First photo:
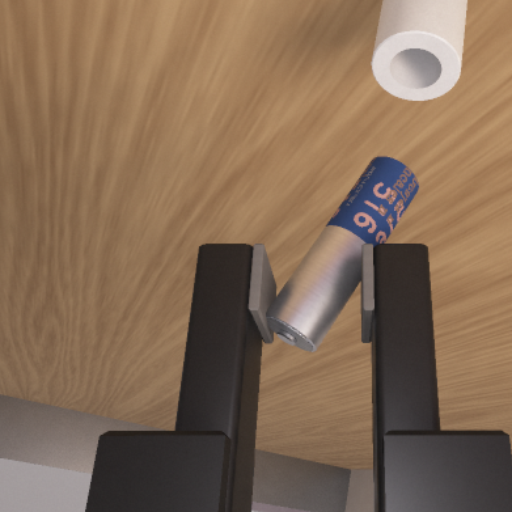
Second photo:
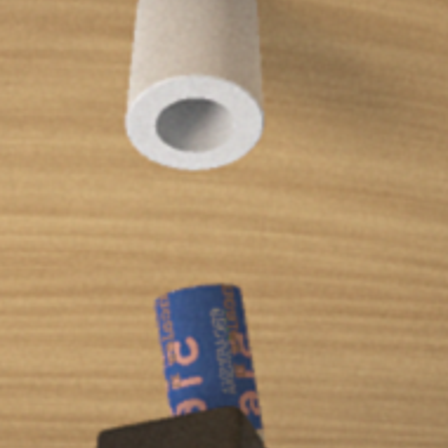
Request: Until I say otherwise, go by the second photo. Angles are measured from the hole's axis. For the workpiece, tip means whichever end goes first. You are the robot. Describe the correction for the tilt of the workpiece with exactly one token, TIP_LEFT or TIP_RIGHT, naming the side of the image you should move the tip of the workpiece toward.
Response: TIP_RIGHT

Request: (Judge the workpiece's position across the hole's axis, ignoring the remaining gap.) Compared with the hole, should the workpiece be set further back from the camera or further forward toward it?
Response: Further forward

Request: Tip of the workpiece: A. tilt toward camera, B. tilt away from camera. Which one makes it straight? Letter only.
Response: B

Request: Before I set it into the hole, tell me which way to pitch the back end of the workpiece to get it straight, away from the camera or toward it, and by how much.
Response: Toward the camera by 20°

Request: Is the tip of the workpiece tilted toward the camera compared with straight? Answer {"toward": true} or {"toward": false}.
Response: {"toward": true}
